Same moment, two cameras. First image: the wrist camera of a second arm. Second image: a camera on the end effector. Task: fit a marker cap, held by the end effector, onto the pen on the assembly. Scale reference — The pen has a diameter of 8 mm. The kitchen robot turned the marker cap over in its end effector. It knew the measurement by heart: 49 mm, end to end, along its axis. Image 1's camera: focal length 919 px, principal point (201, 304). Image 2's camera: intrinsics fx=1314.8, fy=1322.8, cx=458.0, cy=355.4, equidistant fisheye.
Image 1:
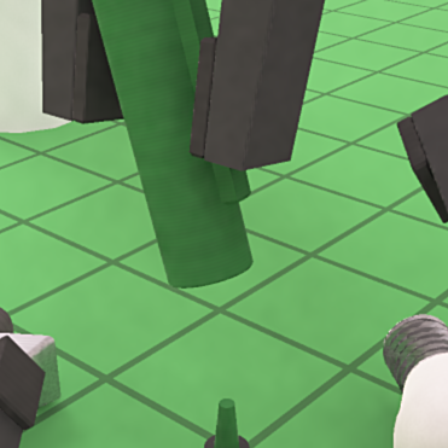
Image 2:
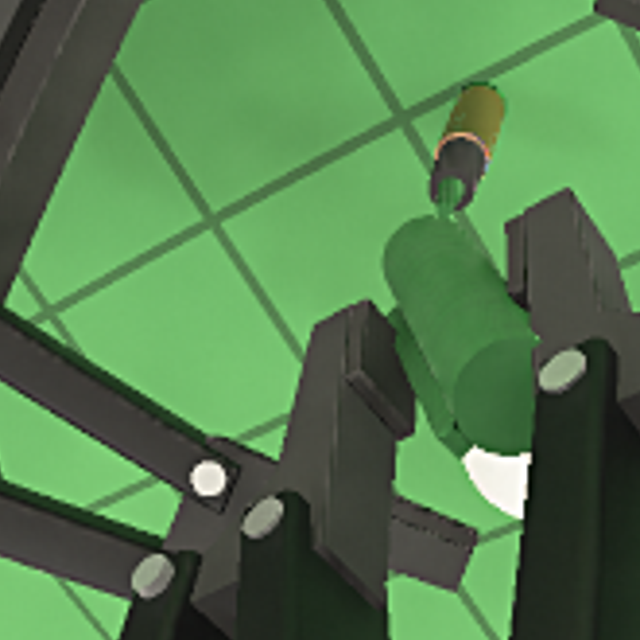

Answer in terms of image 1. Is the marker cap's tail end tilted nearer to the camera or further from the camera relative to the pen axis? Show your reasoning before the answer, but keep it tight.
If it were straight, the marker cap would be seen about 61° from end-on
It's seen about 76° from end-on
Its tail end leans 76 - 61 = 15° further from the camera, so its leading end points nearer to the camera
Answer: further
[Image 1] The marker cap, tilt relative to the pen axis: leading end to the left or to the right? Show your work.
Leading end at (211, 273)
30 mm back along its center line: (155, 57)
If it were straight, that would be at (209, 59)
The difference has a component of 55.7 px to the left
At about 7.9 px/mm, that's 55.7 / 7.9 = 7.1 mm
Its tail end leans asin(7.1 / 30) = 14° that way, so its leading end points to the right
Answer: right
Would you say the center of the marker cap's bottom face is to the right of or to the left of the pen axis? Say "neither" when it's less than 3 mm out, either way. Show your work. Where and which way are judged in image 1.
Leading end at (211, 273), pen at (226, 403)
Gap along the axis ≈ 22.3 mm
Pushed straight on, it lands at (212, 402)
Its miss has a component of 14.7 px to the left
Scale that way ≈ 6.59 px/mm
Offset = 14.7 / 6.59 = 2.2 mm
Answer: neither
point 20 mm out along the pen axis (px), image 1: (227, 289)
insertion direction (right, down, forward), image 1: [0.01, 0.86, 0.52]
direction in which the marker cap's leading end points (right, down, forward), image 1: [0.24, 0.93, 0.27]
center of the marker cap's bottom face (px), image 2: (428, 260)
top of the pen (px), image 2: (443, 210)
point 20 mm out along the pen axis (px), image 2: (423, 267)
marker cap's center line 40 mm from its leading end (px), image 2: (495, 366)
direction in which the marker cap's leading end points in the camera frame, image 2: [-0.19, -0.33, 0.92]
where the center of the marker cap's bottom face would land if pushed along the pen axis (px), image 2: (450, 198)
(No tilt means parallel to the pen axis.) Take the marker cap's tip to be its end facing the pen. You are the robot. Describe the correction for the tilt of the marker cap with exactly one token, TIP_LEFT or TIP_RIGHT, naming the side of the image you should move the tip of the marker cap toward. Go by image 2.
TIP_RIGHT
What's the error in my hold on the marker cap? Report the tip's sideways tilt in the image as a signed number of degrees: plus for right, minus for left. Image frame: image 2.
-14°
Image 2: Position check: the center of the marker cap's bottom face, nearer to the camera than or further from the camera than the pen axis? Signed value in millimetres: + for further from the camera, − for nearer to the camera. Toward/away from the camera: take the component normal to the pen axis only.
-2.2
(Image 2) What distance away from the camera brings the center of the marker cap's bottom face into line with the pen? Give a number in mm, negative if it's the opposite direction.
2.2
